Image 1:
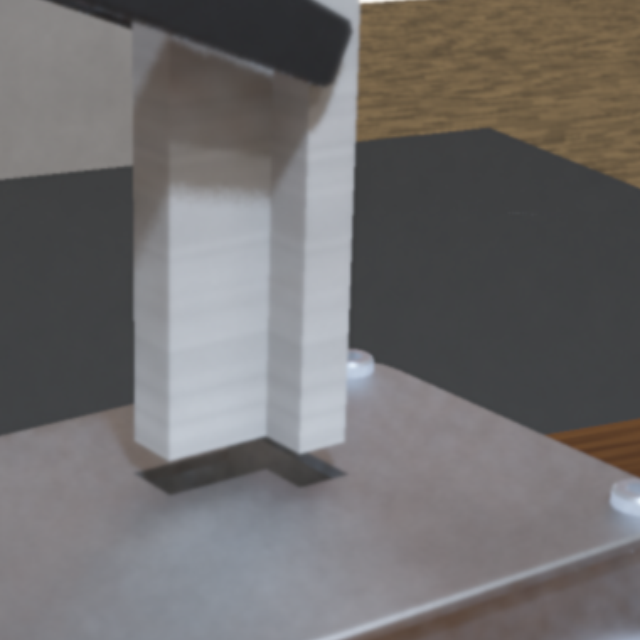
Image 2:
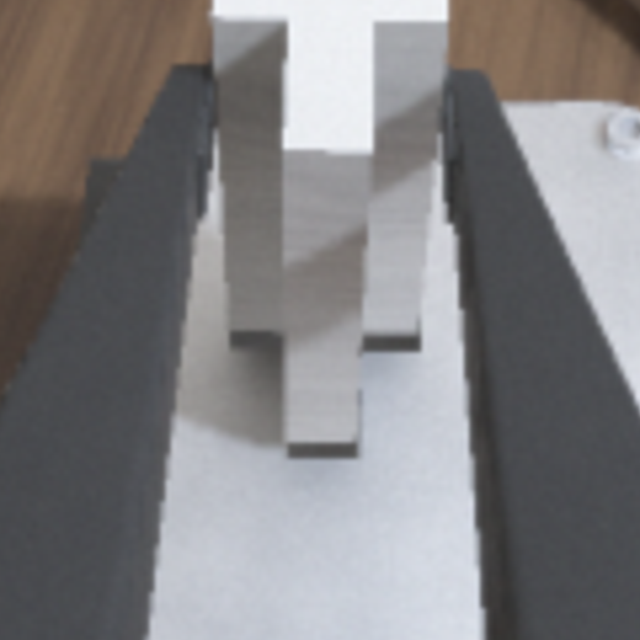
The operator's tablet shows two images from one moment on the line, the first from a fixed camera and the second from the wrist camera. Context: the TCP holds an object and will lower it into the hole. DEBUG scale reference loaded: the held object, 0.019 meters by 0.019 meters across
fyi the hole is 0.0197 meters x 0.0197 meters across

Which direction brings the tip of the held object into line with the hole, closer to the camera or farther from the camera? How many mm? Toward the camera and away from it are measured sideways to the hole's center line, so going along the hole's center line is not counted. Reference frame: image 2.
farther, 0.1 mm
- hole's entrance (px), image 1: [224, 464]
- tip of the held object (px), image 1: [223, 432]
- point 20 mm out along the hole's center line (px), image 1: [226, 294]
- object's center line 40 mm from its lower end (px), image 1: [227, 75]
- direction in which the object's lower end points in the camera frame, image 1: [0.00, 0.93, 0.36]
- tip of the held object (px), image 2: [322, 361]
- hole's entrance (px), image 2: [324, 376]
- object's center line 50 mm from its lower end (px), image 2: [328, 102]
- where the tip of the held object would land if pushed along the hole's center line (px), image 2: [322, 376]
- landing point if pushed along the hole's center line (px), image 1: [223, 464]
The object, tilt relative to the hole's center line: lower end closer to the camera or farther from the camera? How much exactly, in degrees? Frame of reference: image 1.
0 degrees
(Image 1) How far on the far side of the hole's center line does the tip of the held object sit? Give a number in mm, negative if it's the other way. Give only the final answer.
0.1
